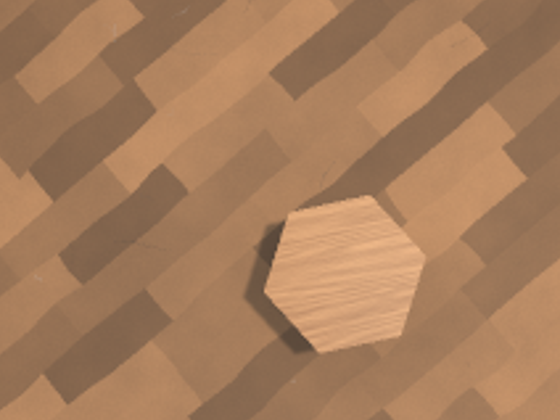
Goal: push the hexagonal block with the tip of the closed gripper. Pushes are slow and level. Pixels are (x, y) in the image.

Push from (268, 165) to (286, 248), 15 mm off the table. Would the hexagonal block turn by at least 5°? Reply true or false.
true
